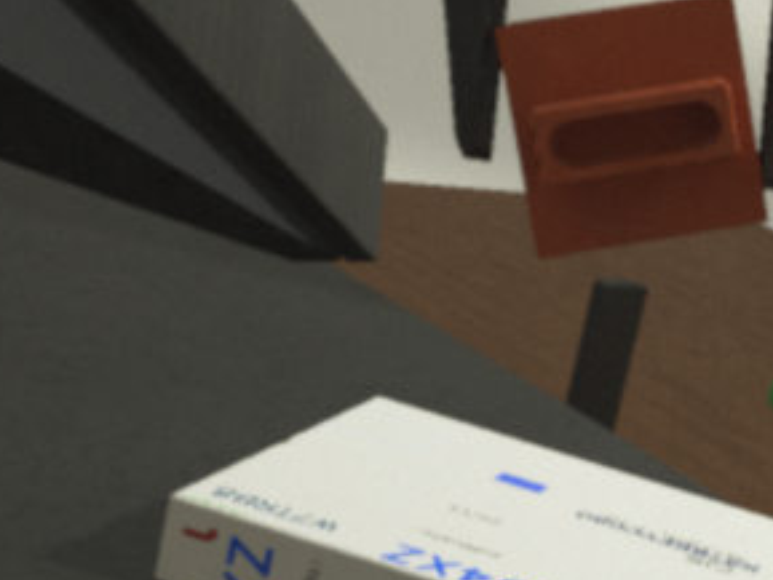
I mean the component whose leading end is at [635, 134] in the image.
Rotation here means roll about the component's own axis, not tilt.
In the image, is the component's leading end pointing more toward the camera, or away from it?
Toward
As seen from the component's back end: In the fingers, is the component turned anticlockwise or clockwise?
Clockwise
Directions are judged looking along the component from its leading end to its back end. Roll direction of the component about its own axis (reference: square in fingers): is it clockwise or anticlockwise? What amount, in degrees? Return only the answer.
Anticlockwise, 15°
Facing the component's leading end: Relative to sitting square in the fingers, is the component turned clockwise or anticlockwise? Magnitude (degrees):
Anticlockwise, 15°
